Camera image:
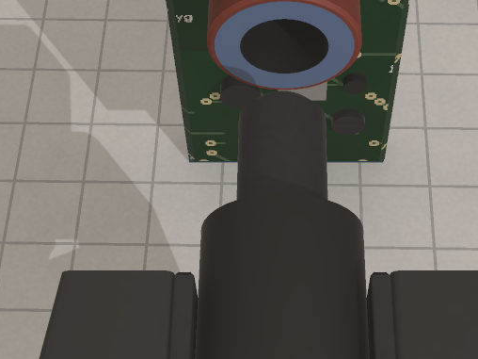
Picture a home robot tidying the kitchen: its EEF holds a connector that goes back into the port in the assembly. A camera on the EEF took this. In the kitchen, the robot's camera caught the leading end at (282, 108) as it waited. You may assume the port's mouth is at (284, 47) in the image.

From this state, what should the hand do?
It's lined up and straight, so push it straight in.

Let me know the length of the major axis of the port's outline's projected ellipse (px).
88 px

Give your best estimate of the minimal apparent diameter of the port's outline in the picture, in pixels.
55 px

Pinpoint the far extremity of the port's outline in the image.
(284, 73)

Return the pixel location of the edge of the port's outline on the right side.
(328, 47)

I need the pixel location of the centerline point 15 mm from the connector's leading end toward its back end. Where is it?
(282, 243)

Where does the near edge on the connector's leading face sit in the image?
(282, 90)

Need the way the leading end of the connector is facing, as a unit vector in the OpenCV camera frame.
[0.00, -0.84, 0.54]

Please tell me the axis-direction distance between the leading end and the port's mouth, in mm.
7.8 mm

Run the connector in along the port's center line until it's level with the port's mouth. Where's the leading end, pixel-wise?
(282, 46)

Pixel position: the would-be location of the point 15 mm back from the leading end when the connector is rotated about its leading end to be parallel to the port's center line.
(282, 243)
